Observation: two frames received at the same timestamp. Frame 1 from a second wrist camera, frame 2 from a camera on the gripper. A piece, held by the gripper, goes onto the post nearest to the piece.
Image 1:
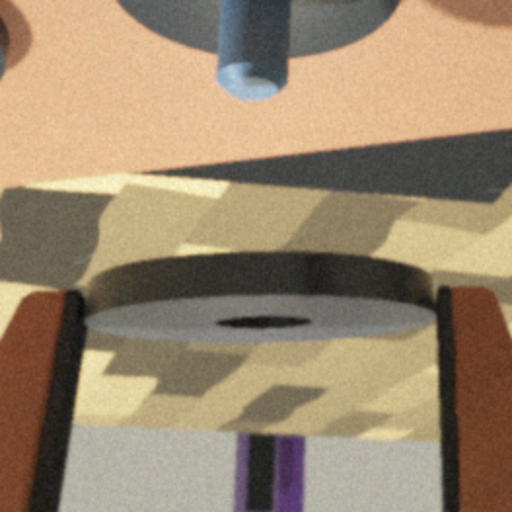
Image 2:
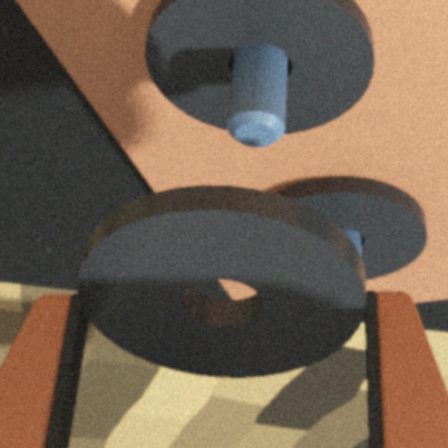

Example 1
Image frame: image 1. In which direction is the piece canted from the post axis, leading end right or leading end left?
left
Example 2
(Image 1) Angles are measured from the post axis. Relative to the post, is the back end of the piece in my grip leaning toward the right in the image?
Yes
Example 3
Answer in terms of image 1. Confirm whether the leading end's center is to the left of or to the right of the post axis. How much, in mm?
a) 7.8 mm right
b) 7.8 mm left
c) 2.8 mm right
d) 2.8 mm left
c
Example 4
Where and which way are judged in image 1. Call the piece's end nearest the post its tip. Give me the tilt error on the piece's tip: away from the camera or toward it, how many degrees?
Toward the camera, 8°
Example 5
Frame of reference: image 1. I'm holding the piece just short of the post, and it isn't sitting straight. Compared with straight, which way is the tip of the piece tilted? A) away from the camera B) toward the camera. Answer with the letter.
B
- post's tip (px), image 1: [251, 89]
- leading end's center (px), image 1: [264, 283]
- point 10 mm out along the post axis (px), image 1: [247, 159]
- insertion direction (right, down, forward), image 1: [-0.02, -0.87, 0.49]
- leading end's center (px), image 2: [226, 277]
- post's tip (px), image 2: [255, 135]
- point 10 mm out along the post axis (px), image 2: [252, 185]
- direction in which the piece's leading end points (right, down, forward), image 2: [0.00, -0.67, 0.74]
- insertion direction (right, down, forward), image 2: [-0.01, -0.77, 0.64]
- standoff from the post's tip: 26.0 mm
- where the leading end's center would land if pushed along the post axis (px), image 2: [238, 136]
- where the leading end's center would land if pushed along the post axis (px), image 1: [273, 88]
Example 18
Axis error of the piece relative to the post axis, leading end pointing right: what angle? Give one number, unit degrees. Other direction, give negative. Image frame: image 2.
2
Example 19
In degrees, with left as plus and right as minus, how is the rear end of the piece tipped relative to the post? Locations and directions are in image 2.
+2°
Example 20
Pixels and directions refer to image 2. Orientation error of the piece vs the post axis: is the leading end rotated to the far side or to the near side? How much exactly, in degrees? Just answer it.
8 degrees to the far side
